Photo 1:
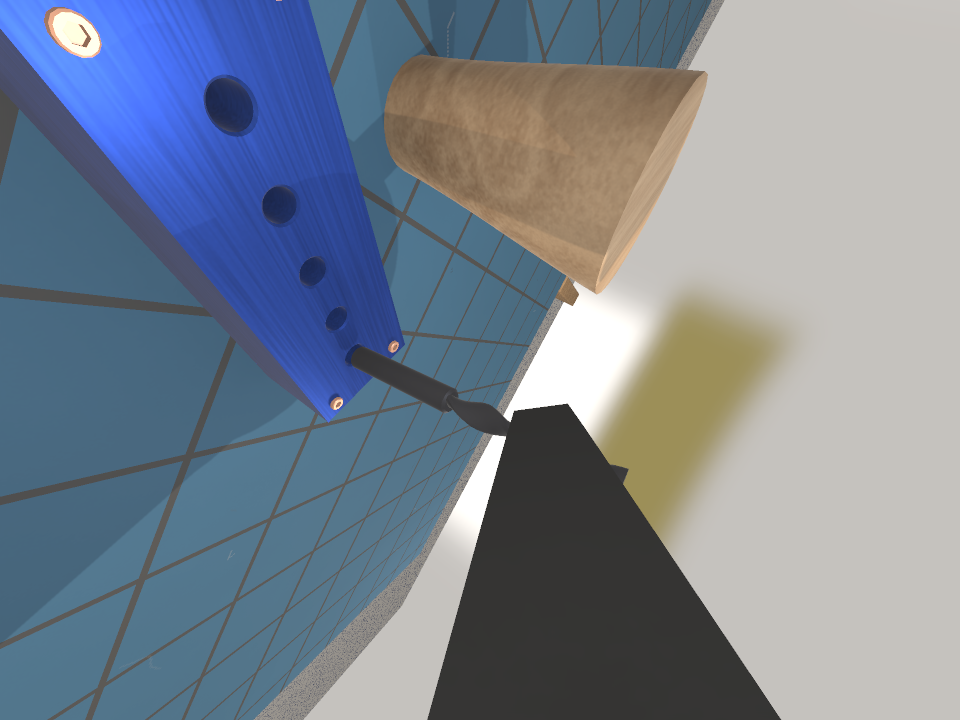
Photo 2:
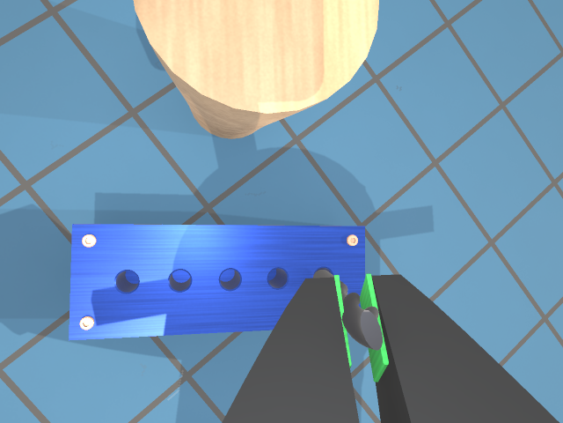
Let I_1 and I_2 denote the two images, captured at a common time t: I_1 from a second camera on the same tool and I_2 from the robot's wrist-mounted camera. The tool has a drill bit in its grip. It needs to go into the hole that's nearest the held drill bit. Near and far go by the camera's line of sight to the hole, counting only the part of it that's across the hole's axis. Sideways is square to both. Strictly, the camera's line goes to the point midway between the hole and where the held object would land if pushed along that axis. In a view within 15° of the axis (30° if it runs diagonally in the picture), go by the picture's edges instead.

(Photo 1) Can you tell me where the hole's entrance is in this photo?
(355, 355)
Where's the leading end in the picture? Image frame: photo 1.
(359, 356)
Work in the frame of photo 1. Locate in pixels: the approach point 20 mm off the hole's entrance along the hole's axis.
(404, 387)
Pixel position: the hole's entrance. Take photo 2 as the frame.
(323, 277)
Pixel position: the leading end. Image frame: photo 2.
(322, 278)
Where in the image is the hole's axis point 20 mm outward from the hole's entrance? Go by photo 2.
(343, 285)
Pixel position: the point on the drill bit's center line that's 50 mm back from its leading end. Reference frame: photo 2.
(343, 300)
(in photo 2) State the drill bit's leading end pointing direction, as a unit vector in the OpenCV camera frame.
[0.00, 0.07, 1.00]
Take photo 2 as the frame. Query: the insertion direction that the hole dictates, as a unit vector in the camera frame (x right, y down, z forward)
[-0.22, 0.04, 0.98]
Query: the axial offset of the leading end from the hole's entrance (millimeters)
2.2 mm
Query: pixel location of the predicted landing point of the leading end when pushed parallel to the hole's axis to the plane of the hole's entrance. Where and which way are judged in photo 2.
(320, 278)
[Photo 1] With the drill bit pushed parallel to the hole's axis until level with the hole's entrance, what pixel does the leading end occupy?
(353, 353)
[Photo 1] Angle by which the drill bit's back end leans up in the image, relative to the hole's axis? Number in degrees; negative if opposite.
5
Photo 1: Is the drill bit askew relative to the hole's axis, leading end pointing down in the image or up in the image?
down
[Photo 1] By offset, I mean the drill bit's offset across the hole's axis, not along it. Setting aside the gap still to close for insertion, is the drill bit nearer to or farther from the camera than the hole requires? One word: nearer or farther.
nearer
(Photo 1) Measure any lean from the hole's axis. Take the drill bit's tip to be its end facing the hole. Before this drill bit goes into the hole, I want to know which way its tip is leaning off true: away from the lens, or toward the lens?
Away from the lens
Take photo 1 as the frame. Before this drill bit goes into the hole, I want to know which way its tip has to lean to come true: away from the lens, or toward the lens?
Toward the lens
